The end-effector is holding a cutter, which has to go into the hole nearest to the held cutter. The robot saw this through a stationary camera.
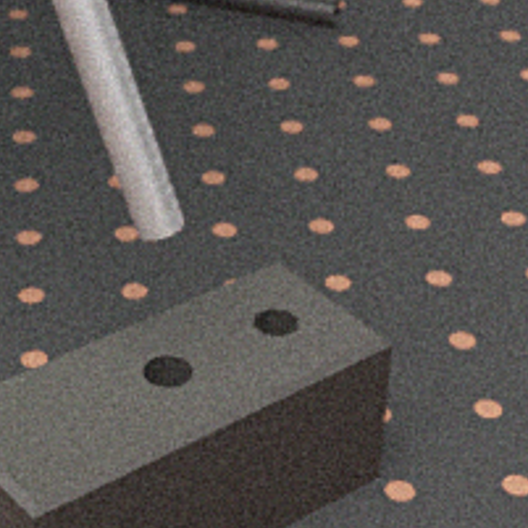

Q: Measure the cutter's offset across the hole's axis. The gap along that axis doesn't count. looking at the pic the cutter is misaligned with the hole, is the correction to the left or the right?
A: to the right

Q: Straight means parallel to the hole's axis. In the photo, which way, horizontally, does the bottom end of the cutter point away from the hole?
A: Right

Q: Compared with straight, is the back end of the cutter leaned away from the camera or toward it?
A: Away from the camera

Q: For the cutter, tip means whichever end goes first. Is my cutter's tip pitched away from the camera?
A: No.
